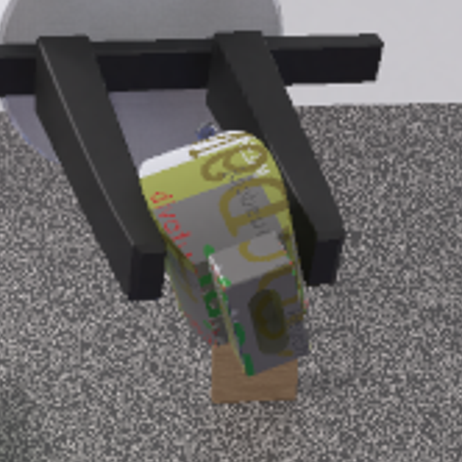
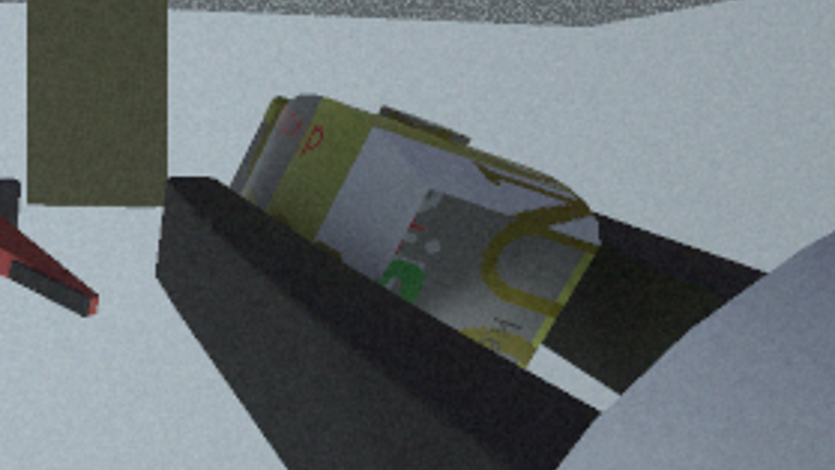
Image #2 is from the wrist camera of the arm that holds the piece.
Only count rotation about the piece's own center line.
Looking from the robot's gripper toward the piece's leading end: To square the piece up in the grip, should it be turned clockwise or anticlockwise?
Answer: Anticlockwise

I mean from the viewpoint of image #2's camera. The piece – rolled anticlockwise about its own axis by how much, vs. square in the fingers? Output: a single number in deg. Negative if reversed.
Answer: -18

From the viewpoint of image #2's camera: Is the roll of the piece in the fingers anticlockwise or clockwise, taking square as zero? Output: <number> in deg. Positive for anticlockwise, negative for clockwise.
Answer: -18
